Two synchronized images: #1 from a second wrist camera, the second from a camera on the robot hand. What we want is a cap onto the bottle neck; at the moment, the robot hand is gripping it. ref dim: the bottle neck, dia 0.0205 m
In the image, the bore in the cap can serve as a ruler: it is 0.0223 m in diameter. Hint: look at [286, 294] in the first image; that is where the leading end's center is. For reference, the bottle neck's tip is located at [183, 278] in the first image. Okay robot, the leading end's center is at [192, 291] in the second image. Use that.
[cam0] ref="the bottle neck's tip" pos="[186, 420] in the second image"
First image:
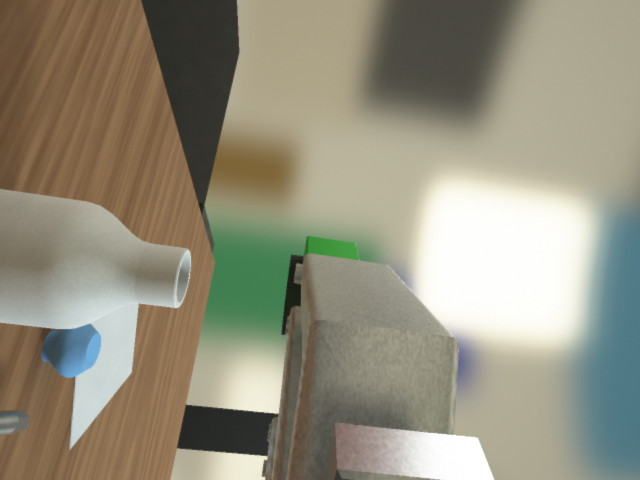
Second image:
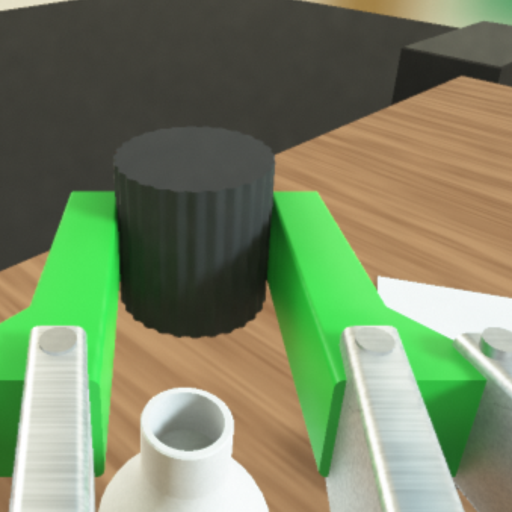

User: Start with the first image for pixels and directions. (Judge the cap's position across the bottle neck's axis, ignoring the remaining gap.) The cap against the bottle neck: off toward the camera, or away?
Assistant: toward the camera
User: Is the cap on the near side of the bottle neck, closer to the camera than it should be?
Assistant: Yes
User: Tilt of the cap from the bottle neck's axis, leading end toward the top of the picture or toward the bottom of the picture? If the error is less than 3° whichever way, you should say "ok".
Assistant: ok
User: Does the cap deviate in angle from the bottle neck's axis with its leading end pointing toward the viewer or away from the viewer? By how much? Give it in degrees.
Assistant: away, 1°
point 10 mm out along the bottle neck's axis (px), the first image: [213, 281]
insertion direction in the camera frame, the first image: [-0.98, -0.14, -0.11]
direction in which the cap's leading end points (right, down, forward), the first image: [-0.99, -0.12, -0.10]
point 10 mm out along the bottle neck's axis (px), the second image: [188, 385]
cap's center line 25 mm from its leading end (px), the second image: [193, 173]
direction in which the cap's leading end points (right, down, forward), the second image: [0.02, 0.89, 0.46]
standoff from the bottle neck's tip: 35.6 mm
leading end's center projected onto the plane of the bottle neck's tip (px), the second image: [188, 425]
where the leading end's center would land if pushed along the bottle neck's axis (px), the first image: [182, 280]
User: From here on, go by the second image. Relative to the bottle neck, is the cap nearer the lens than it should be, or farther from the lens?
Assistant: Nearer
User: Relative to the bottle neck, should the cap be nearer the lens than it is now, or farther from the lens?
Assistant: Farther
